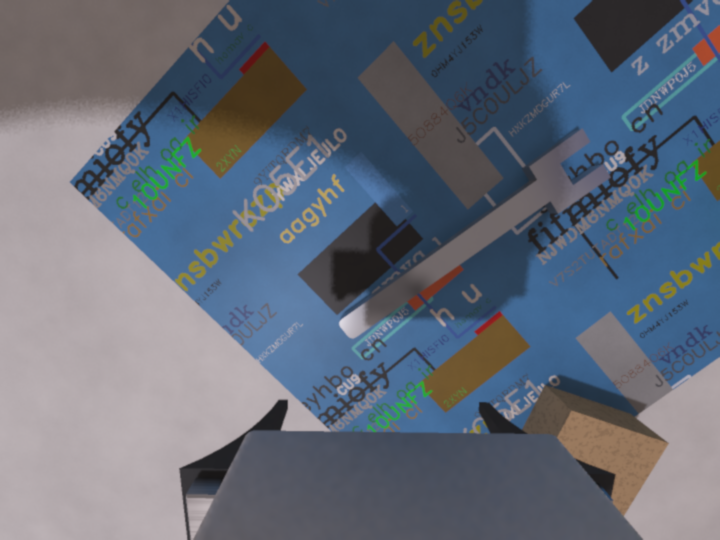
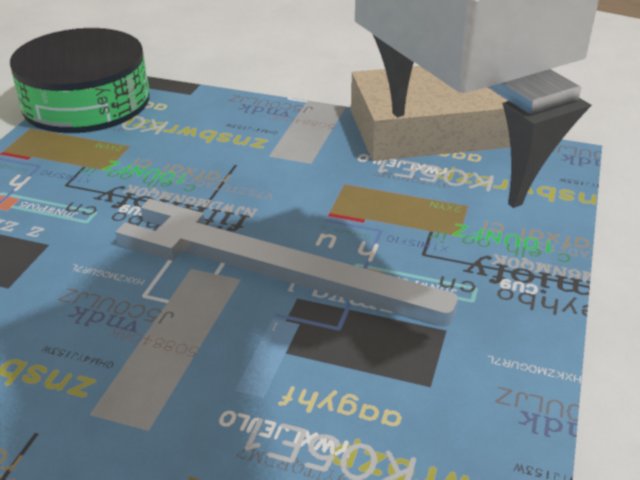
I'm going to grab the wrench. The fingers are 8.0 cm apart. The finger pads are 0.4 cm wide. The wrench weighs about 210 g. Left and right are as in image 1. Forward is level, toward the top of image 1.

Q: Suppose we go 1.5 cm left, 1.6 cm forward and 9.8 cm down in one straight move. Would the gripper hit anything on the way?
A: Yes
